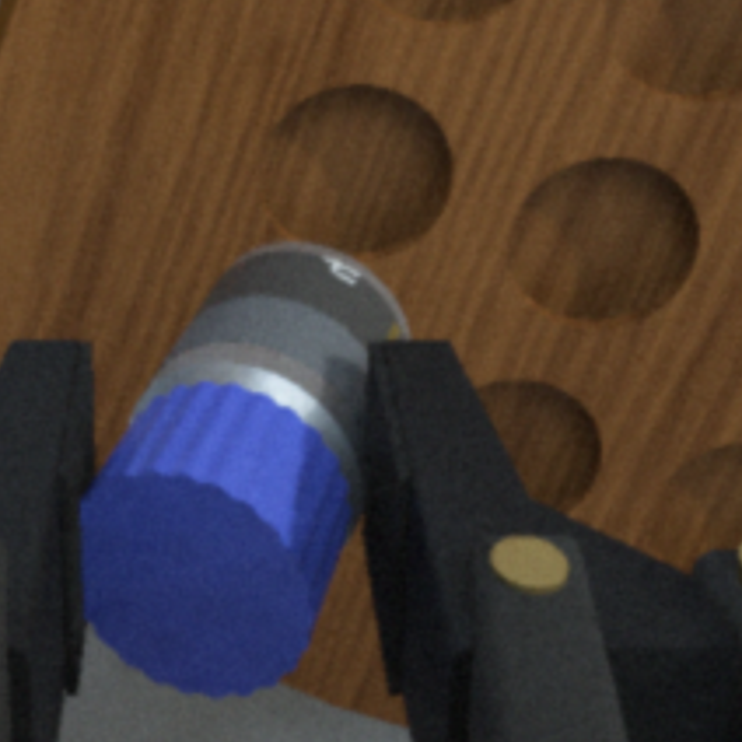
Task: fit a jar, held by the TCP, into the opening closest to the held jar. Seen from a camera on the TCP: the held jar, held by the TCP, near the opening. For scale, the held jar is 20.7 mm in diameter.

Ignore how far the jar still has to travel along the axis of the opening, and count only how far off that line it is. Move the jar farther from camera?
No

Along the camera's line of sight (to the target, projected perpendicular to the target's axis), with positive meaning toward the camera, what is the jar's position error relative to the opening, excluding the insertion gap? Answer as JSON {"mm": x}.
{"mm": -1.3}

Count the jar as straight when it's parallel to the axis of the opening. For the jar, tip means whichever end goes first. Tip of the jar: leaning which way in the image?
Right

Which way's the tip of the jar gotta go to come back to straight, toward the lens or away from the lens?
Toward

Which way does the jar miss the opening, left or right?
left

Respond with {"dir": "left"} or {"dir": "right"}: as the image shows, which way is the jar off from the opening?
{"dir": "left"}
